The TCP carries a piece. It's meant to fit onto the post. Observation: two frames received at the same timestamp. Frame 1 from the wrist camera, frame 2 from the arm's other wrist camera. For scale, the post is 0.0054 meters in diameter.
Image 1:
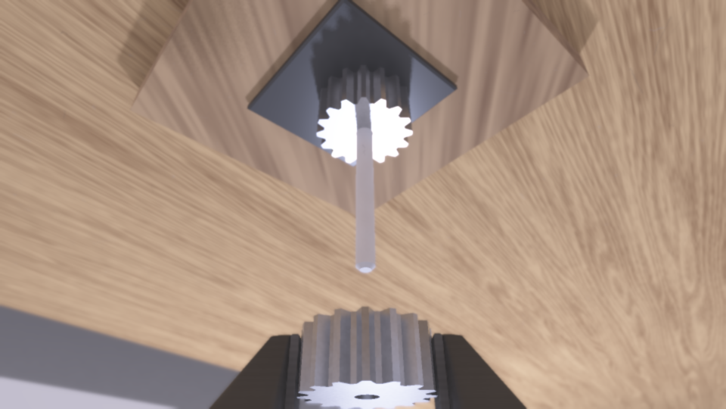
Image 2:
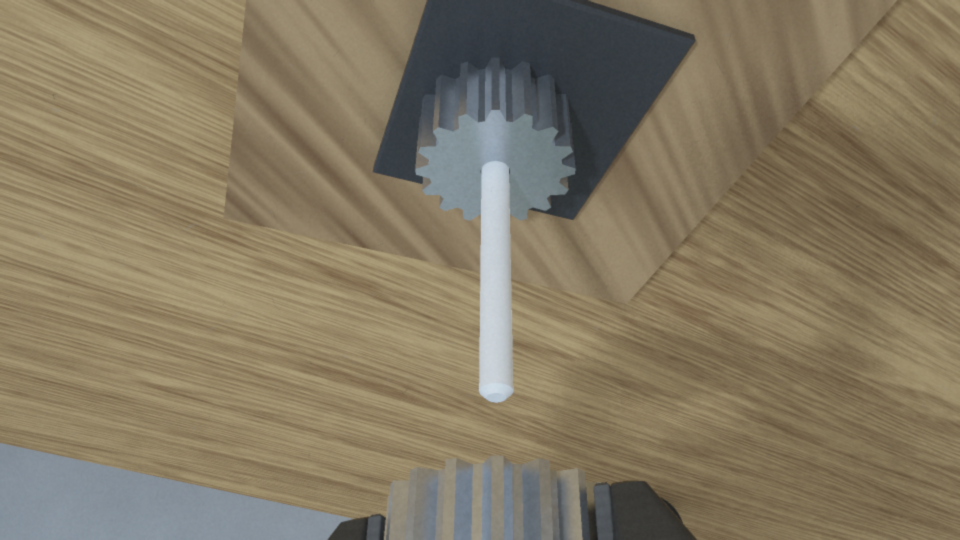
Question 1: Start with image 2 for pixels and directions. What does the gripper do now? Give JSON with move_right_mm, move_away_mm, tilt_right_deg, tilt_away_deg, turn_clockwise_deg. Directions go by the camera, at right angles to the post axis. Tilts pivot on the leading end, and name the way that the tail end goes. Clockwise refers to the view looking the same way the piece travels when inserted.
{"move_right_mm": 0.0, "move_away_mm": -0.1, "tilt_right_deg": 0, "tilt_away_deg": 0, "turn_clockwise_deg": 0}
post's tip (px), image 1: (365, 270)
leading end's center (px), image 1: (366, 330)
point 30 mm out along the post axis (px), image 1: (366, 390)
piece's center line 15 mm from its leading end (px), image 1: (366, 396)
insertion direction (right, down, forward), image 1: [0.00, -0.82, 0.57]
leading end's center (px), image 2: (496, 498)
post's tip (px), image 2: (496, 397)
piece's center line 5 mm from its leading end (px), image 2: (496, 533)
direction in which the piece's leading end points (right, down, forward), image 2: [0.01, -0.80, 0.60]
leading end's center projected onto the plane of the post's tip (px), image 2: (496, 397)
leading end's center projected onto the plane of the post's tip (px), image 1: (365, 269)
